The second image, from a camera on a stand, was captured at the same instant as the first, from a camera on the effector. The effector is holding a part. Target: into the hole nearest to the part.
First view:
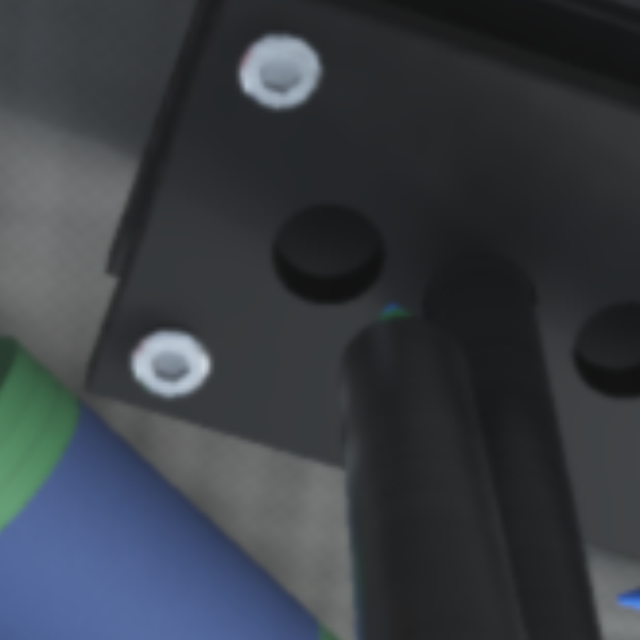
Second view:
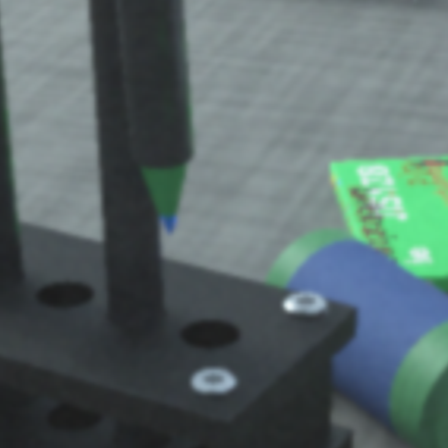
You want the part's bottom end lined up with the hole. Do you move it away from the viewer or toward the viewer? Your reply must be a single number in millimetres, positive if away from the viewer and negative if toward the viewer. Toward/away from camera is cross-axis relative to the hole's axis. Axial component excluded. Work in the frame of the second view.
+3
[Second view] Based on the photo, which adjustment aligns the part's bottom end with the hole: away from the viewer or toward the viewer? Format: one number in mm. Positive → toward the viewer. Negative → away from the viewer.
-3
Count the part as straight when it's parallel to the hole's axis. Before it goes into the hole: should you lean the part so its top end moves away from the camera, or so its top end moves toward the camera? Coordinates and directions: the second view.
away
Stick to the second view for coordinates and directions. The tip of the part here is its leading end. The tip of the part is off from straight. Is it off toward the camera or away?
away
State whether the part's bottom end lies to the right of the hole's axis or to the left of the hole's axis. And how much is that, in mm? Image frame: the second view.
5 mm left
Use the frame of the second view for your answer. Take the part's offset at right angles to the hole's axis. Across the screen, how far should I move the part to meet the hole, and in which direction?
5 mm to the right
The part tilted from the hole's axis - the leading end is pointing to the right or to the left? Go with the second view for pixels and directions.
right
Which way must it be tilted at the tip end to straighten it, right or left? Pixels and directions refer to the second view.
left
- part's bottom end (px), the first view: (392, 310)
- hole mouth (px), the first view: (328, 255)
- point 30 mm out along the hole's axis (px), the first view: (332, 461)
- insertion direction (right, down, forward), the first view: [0.01, -0.44, 0.90]
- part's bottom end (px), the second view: (170, 232)
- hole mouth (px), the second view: (210, 333)
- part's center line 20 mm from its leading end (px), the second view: (158, 94)
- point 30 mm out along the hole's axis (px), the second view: (205, 129)
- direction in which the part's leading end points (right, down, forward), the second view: [0.04, 0.74, 0.67]
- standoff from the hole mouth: 17 mm
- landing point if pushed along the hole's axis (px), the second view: (174, 345)
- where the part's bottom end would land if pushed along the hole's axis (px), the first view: (384, 206)
